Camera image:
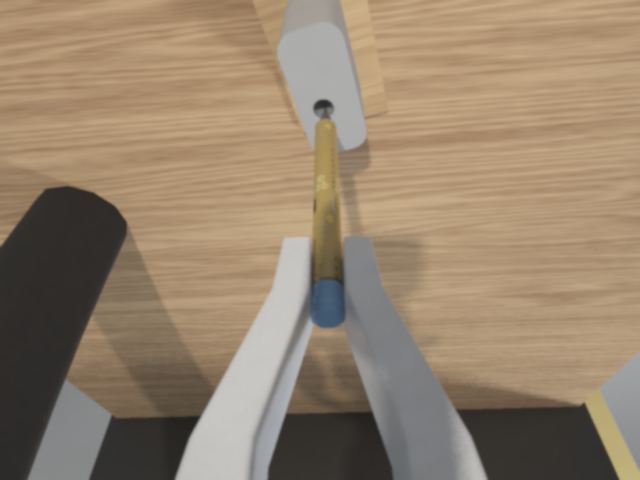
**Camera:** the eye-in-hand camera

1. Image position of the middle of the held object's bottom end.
[325, 108]

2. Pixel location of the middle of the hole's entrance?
[323, 109]

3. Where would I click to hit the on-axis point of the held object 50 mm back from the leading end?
[326, 171]

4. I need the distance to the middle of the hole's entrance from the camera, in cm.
21.8 cm

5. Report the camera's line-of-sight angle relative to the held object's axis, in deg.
28 deg

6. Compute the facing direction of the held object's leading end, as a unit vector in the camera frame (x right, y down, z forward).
[0.00, -0.73, 0.68]

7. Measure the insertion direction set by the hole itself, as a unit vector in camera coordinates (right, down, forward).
[0.00, -0.73, 0.68]

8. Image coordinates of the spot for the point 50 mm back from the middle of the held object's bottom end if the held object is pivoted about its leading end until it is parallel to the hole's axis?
[326, 171]

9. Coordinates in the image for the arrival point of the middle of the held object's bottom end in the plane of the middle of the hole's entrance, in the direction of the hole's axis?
[325, 94]

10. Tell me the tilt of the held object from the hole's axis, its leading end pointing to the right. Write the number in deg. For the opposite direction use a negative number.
0

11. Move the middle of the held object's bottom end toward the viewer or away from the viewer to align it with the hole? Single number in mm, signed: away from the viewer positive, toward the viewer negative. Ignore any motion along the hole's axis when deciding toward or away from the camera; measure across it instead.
8.4

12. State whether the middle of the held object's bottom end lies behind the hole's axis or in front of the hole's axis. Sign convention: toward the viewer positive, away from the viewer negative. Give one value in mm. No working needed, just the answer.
8.4
